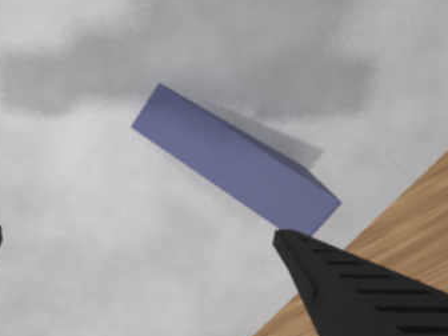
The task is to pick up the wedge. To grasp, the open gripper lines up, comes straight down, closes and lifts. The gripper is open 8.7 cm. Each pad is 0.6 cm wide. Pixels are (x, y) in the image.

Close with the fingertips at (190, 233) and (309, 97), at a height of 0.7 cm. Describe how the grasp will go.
It's held firmly, and lifts cleanly.
